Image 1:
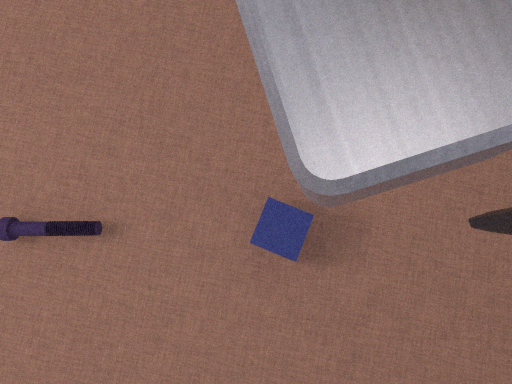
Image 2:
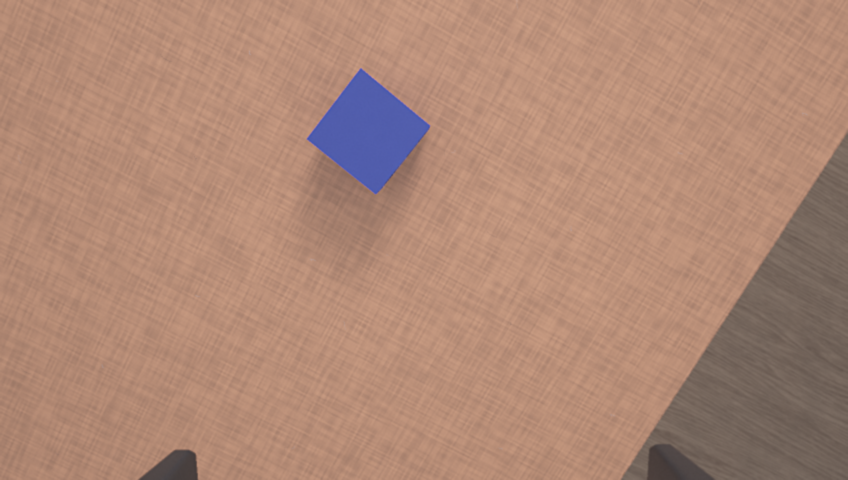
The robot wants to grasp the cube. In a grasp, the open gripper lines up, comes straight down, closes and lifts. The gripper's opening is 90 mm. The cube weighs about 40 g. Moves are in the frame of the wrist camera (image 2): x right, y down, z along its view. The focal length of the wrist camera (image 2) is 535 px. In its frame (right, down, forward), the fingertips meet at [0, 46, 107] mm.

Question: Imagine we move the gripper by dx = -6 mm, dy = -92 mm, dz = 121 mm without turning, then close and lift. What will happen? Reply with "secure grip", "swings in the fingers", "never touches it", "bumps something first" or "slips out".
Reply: secure grip

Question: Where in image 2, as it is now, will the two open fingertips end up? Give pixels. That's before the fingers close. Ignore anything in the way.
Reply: [302, 132] and [513, 130]

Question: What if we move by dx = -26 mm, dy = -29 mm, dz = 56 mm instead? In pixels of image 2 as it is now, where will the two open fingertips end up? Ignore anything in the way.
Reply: [188, 299] and [485, 296]
